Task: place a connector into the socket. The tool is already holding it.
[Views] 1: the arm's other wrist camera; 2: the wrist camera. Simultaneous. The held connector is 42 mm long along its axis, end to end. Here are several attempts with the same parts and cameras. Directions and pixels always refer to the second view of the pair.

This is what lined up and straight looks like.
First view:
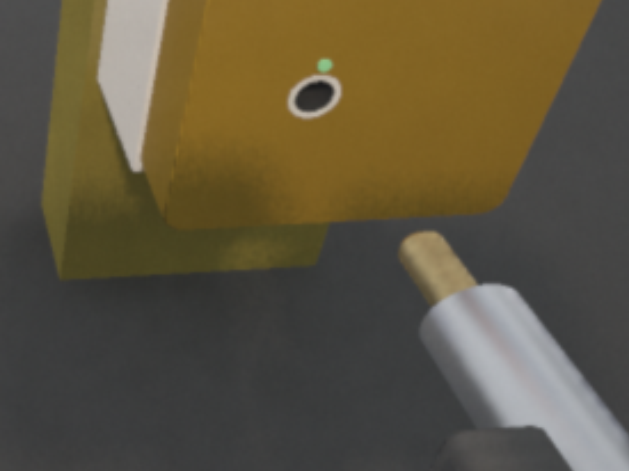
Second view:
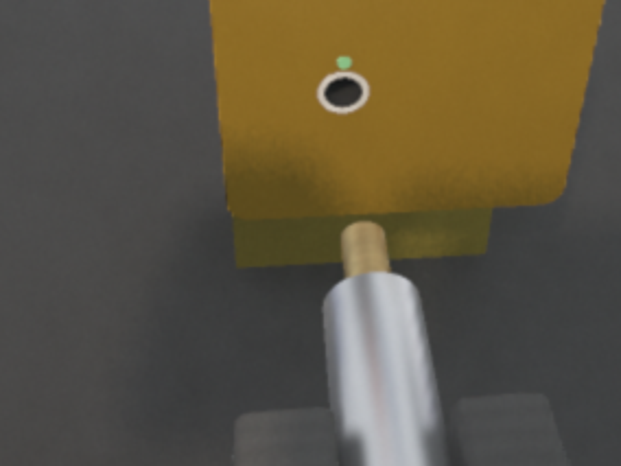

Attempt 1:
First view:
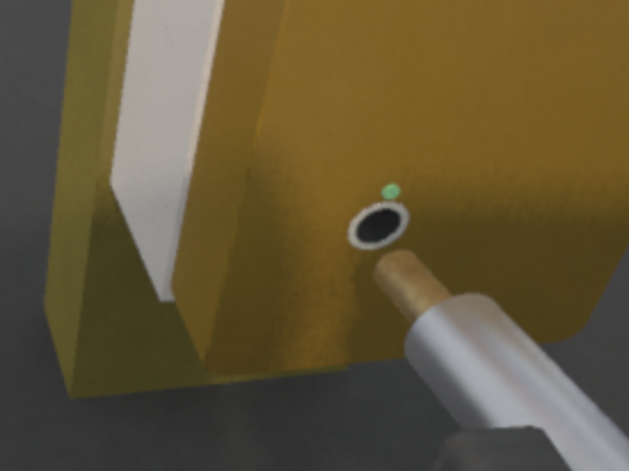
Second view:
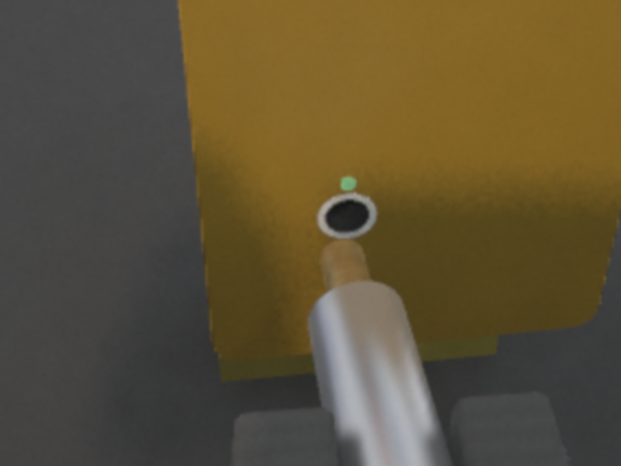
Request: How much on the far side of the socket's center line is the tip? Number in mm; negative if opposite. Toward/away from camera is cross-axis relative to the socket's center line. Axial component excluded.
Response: 0.3

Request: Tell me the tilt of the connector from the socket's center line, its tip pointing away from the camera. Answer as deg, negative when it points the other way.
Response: 3

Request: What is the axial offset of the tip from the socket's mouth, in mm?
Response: 5.7 mm

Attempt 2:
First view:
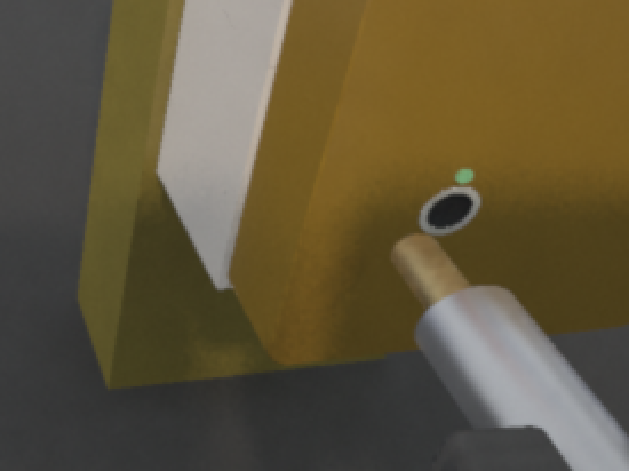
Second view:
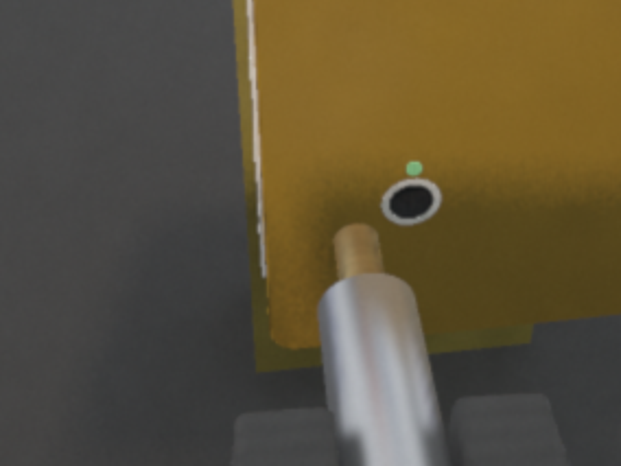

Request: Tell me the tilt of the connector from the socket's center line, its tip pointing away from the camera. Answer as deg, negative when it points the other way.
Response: -2

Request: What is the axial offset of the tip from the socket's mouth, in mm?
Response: 4.5 mm

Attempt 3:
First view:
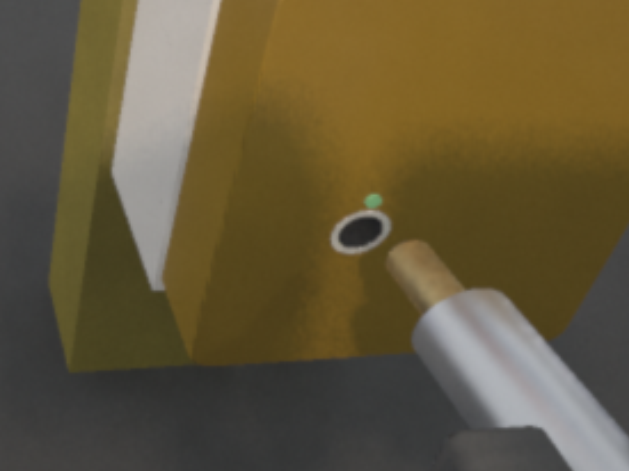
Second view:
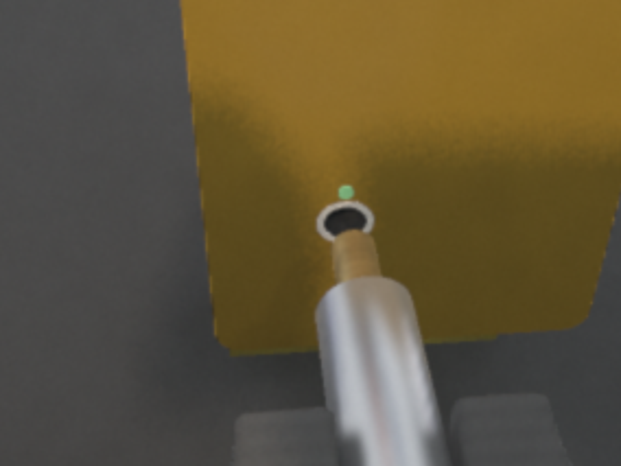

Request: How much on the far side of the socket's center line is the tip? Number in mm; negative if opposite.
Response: -5.0

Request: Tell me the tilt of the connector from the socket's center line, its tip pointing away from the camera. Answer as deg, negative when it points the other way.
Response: 3

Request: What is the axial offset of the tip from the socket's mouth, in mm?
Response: 8.0 mm

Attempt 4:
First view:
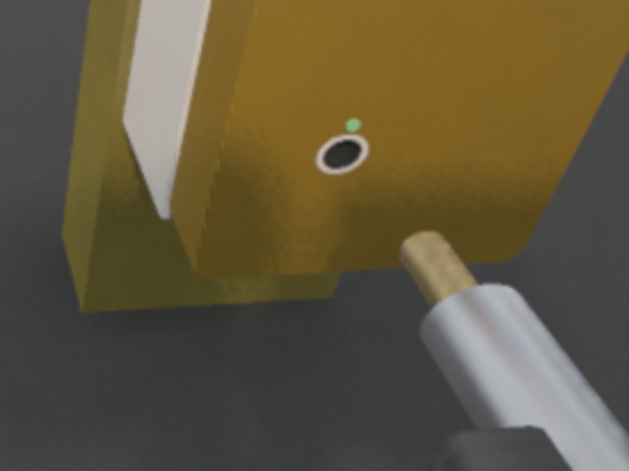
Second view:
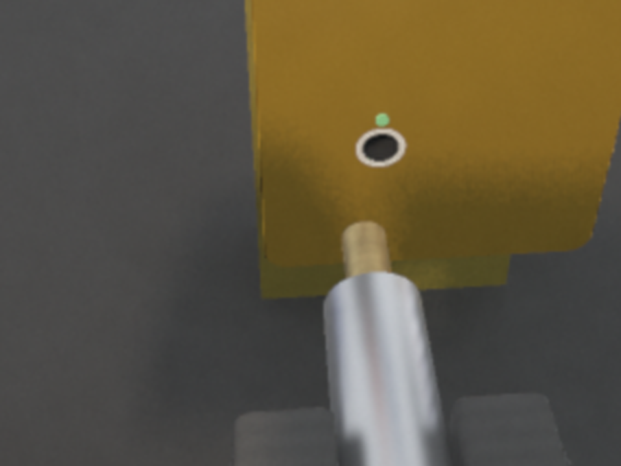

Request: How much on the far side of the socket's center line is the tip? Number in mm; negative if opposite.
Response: -10.5

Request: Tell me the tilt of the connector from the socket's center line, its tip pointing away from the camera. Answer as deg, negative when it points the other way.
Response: 0

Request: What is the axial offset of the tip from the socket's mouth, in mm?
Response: 26.4 mm
